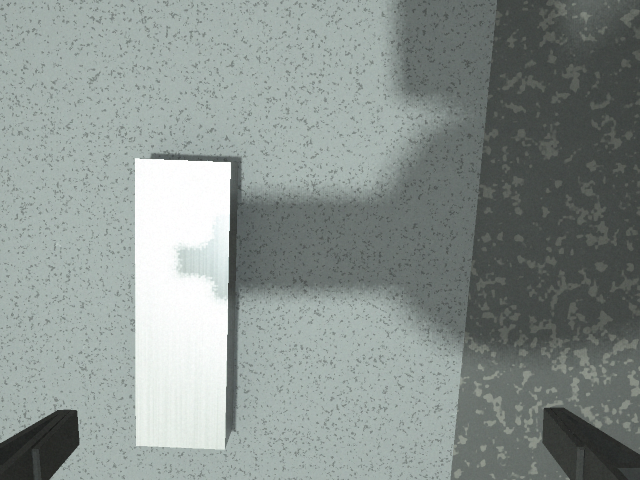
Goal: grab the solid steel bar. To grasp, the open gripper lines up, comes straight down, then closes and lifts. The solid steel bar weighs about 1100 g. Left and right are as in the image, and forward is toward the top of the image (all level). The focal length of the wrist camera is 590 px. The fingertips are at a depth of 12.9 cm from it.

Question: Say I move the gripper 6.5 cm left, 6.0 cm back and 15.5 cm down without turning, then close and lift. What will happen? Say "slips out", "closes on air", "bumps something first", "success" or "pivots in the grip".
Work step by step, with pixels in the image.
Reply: Open fingertips: (85, 398) and (289, 397)
Their height above the table: 1.7 cm
Way in: clear.
The fingers overlap it by 0.7 cm from their tips.
Width at the pads: 4.3 cm
Once gripped, the pads press on it head-on.
Weight: about 1100 g
Center of mass: (187, 303), 4.7 cm horizontally from the middle of where it's gripped
That's more twist than the pads can resist.
Answer: pivots in the grip
